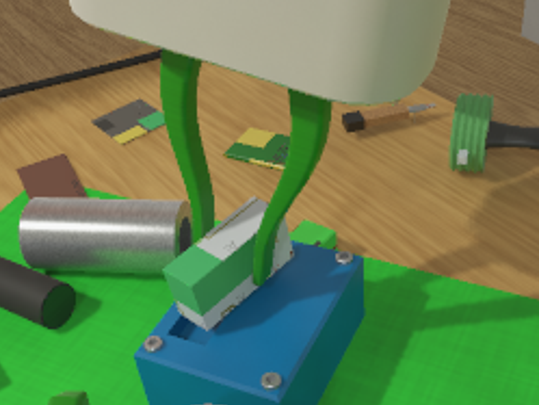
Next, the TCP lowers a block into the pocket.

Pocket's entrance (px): (216, 297)
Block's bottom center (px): (237, 284)
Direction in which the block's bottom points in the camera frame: [0.21, 0.70, 0.68]
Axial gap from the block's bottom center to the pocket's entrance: 0.0053 m
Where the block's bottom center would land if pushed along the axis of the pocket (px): (239, 294)
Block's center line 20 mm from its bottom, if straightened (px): (230, 242)
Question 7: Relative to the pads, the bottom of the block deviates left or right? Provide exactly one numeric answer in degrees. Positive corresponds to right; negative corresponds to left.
13.2
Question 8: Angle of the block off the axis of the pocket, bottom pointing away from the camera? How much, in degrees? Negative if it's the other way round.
1.1
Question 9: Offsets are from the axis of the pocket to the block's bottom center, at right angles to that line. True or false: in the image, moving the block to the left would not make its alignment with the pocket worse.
True
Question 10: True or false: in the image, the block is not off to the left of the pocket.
True
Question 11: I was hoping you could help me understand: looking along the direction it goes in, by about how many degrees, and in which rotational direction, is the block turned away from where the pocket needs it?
18.7° clockwise
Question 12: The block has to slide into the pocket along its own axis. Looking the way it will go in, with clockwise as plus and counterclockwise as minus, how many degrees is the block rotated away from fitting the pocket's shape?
+18.7°
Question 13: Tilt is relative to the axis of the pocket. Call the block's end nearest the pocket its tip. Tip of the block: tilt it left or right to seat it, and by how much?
Left by 5.6°
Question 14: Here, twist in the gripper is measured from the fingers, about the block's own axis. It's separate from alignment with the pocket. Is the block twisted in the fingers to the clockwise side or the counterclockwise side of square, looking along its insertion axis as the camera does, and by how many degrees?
the clockwise side, 16.8 degrees
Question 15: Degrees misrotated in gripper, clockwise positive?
+16.8°
